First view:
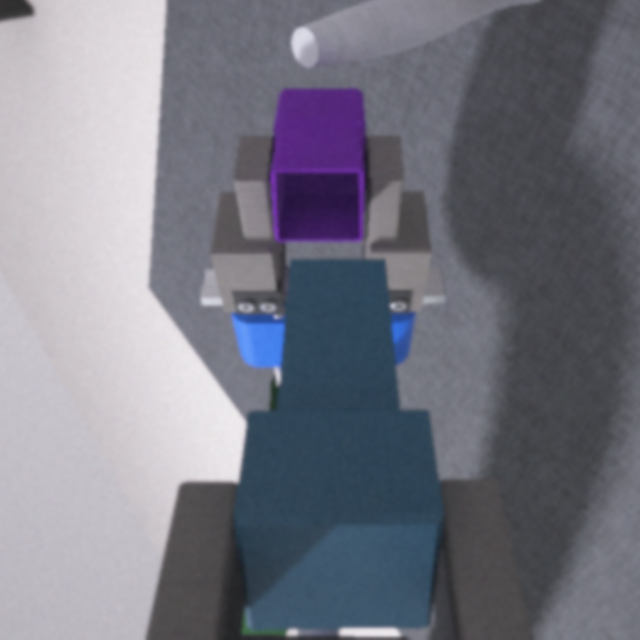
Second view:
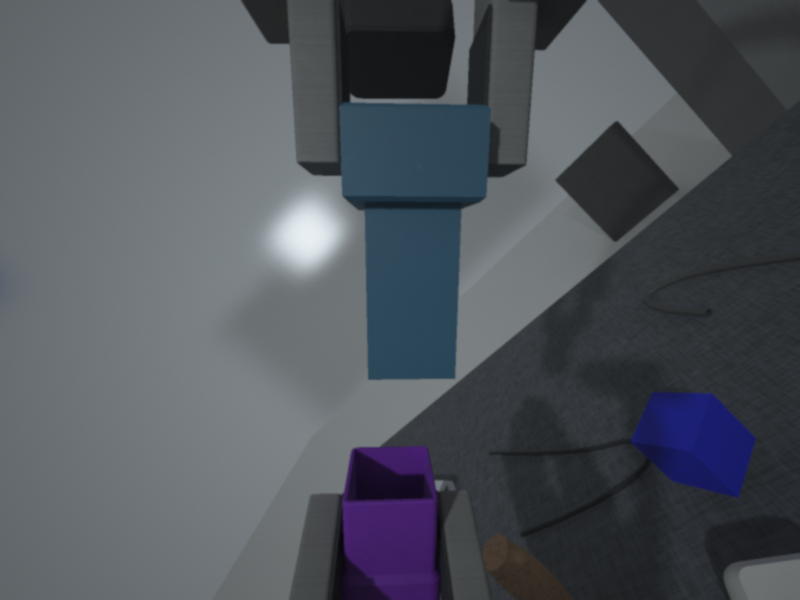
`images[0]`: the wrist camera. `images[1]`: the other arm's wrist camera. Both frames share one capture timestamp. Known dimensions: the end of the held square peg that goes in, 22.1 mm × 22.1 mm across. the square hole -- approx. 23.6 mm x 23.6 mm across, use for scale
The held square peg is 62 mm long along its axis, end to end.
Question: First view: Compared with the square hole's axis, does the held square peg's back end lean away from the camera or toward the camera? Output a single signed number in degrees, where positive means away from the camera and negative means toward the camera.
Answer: 0
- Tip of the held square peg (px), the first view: (338, 294)
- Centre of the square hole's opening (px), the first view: (318, 206)
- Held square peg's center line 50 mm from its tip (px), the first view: (338, 504)
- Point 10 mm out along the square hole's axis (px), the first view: (317, 229)
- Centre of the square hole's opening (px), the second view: (390, 471)
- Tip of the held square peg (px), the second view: (409, 363)
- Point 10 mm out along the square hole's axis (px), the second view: (390, 441)
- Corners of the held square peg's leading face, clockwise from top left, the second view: (372, 351), (442, 350), (455, 378), (367, 379)
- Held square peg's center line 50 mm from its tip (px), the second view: (410, 176)
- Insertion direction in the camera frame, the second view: [0.00, 0.98, 0.21]
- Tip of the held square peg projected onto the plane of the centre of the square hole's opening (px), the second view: (408, 471)
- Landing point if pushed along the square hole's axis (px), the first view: (337, 207)
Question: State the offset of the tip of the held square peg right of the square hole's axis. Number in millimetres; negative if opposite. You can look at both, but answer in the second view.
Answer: 6
